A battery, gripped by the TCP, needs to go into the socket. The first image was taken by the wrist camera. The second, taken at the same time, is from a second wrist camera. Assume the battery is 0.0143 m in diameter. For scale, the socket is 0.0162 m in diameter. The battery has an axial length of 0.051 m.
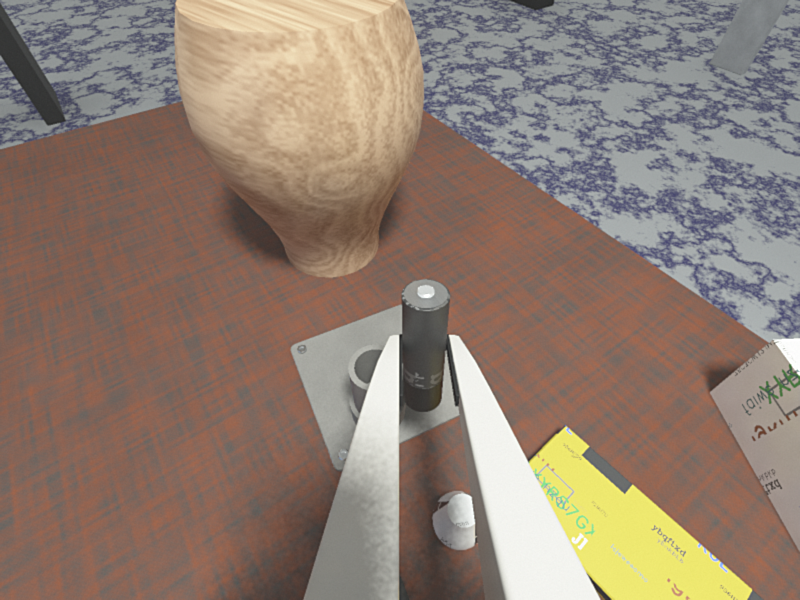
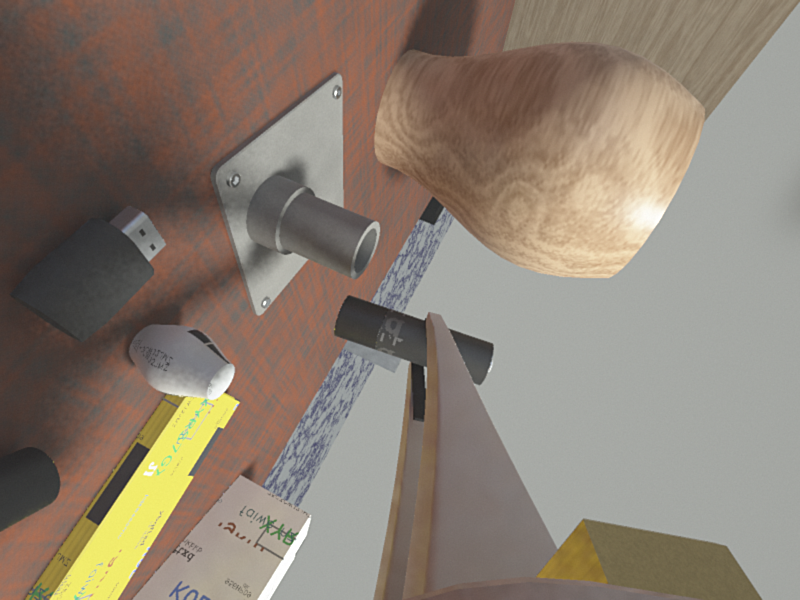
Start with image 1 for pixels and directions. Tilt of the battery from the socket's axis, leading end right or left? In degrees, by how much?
1° right
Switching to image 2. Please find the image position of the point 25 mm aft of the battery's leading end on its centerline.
[413, 339]
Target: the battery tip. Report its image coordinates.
[341, 315]
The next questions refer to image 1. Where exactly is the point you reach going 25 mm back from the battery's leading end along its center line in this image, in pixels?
[424, 350]
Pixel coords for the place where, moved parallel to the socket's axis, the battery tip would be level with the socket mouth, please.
[422, 399]
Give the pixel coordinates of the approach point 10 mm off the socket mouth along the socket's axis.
[373, 352]
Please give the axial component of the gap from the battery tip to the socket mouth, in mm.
2.2
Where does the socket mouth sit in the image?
[374, 366]
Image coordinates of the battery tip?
[422, 396]
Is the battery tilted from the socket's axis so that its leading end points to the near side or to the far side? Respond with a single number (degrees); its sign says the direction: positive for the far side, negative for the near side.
-9
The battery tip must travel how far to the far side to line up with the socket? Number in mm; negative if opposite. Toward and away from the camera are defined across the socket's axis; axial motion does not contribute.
14.1
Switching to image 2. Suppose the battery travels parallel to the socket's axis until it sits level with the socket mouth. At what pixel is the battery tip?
[335, 312]
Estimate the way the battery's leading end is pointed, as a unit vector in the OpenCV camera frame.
[-0.95, -0.32, 0.05]
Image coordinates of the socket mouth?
[365, 250]
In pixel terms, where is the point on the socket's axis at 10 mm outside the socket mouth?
[392, 262]
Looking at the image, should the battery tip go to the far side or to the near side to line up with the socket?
far side
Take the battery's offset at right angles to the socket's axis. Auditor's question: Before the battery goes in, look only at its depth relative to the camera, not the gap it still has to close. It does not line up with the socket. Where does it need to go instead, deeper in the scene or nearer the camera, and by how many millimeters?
Deeper in the scene, 3.1 mm
